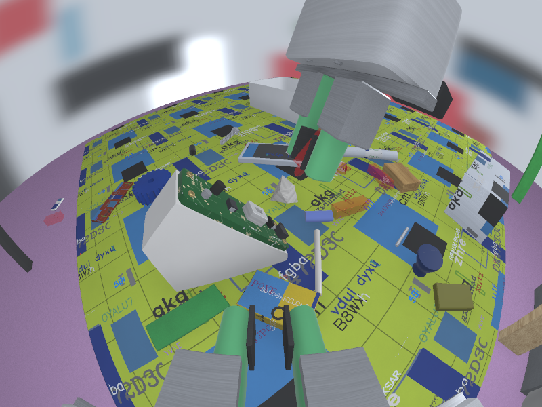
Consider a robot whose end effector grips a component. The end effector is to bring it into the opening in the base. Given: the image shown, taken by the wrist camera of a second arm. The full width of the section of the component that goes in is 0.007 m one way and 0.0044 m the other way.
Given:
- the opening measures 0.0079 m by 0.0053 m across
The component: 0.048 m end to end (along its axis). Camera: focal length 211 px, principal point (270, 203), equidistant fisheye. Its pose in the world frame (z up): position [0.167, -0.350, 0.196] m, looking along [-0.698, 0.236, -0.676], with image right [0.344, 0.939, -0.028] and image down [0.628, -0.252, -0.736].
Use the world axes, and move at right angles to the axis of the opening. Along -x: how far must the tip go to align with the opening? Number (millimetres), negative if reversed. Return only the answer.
0
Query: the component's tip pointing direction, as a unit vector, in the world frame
[0.06, -0.68, -0.73]
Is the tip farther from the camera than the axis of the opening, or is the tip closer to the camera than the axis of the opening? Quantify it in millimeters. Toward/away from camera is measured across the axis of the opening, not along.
Hard to tell from this view: probably between 6 mm closer and 4 mm farther. A closer look or another angle would help.
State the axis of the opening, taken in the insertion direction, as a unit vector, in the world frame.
[0.00, -0.77, -0.63]
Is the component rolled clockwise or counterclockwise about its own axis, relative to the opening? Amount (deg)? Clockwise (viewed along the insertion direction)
Hard to tell from this view: somewhere between 5.0 deg clockwise and 40.0 deg counterclockwise. A closer look or another angle would help.
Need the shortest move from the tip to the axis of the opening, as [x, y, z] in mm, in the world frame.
[0.0, 0.0, 0.0]
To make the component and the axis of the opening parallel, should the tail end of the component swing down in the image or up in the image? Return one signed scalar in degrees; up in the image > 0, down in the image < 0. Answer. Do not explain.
-7.6
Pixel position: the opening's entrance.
(258, 210)
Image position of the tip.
(296, 175)
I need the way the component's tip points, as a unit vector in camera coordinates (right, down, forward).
[-0.60, 0.74, 0.29]
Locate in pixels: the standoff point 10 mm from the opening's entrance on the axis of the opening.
(268, 200)
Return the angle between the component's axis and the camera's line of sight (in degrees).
83.4
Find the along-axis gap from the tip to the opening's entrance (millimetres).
36
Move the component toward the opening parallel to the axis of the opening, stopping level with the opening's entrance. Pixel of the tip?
(258, 210)
